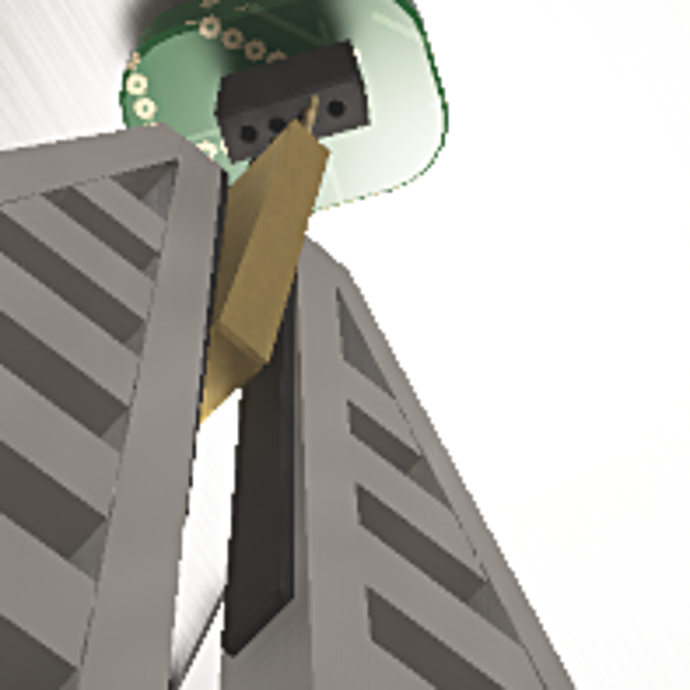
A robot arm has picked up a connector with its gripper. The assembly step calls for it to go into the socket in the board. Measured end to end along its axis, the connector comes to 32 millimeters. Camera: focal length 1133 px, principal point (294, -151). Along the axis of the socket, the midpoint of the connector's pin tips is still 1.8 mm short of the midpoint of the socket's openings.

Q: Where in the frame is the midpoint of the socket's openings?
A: (292, 121)

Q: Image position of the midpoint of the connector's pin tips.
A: (284, 132)

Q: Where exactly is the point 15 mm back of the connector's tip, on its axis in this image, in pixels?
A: (245, 234)

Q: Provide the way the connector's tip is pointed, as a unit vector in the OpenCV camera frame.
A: [0.18, -0.23, 0.96]

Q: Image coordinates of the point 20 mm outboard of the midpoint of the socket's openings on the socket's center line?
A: (289, 248)

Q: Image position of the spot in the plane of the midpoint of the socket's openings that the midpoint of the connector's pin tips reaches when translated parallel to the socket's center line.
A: (285, 123)

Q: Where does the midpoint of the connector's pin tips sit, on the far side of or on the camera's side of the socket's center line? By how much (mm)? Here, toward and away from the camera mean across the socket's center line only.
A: 0.2 mm to the far side

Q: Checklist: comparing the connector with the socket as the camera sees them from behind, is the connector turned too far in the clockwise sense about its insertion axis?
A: No

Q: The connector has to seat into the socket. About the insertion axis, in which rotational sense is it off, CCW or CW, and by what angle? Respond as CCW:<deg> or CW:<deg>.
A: CCW:32.2

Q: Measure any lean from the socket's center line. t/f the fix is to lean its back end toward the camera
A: true

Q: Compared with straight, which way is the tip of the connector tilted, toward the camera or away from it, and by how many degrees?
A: Toward the camera, 3.3°

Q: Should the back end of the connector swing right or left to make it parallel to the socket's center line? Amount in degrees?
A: 9.6 deg right

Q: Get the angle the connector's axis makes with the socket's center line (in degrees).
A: 10.2
